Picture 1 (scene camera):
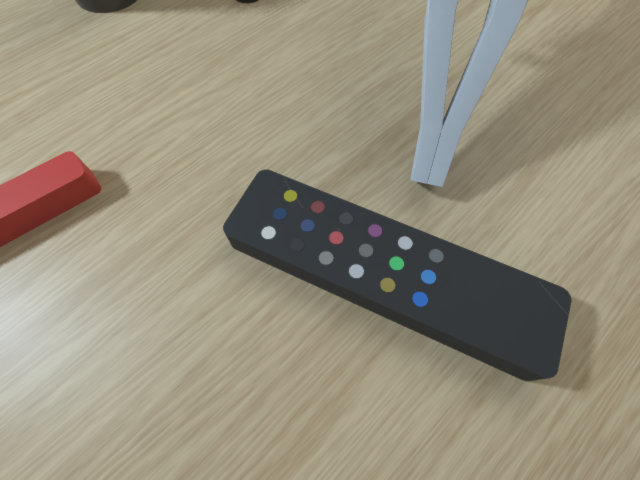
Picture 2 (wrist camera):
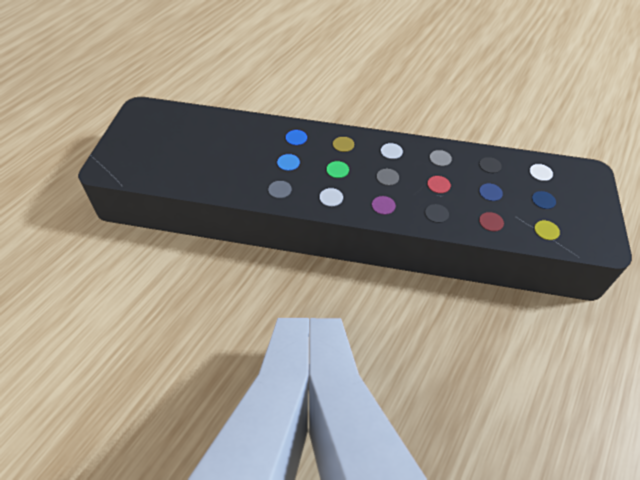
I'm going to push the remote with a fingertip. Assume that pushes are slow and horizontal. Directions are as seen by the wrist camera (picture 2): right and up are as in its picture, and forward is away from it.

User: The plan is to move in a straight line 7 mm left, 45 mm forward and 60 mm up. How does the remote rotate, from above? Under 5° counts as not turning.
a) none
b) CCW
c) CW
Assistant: c
